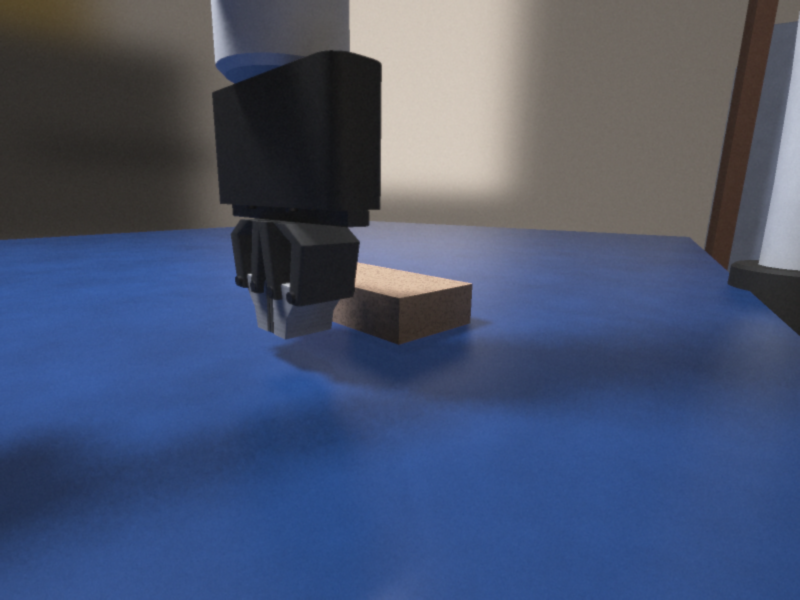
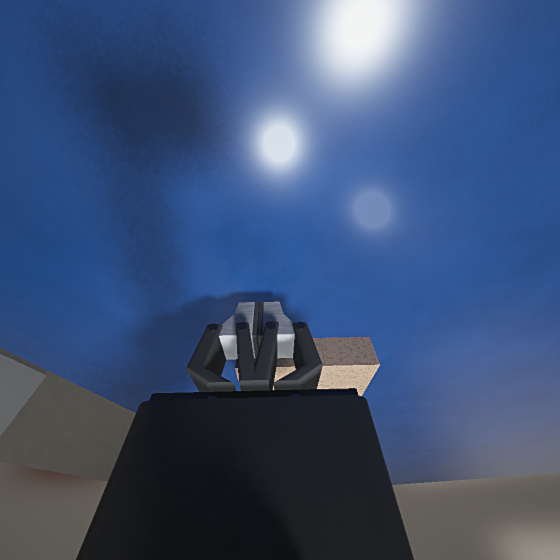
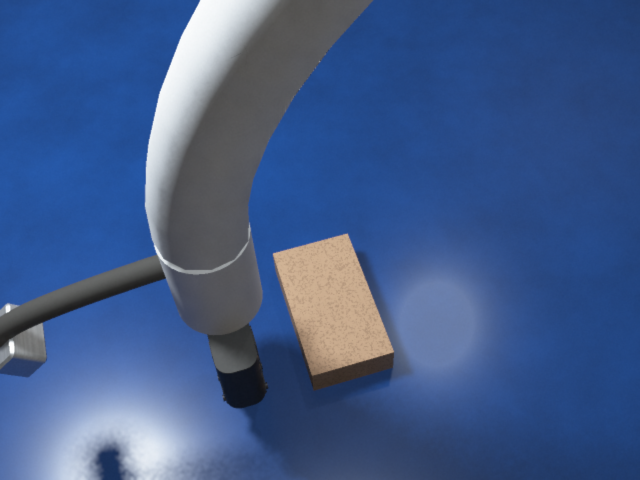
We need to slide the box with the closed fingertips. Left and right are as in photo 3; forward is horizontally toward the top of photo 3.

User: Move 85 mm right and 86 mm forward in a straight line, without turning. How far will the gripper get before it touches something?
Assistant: About 37 mm
